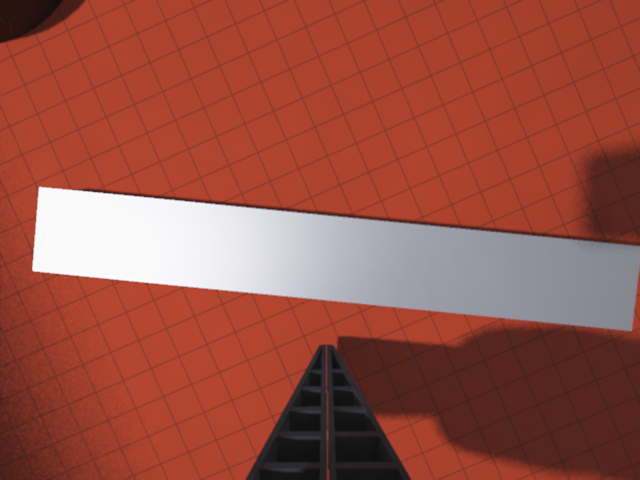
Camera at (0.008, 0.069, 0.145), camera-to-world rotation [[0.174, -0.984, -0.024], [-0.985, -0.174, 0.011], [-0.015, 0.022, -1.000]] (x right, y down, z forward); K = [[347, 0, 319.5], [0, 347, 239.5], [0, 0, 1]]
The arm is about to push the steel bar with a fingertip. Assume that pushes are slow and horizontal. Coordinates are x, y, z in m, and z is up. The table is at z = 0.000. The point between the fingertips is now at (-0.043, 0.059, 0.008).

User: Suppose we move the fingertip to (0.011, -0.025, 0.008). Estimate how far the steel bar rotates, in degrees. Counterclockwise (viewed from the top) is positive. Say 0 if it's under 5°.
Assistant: 11

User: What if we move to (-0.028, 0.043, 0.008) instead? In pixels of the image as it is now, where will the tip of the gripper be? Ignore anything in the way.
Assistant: (373, 331)

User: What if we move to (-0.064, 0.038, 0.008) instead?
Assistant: (368, 422)

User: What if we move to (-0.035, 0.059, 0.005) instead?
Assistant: (329, 340)

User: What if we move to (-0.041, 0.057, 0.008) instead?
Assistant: (331, 357)

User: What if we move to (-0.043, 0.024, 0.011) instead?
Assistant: (416, 380)

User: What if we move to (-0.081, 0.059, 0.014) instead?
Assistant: (309, 464)
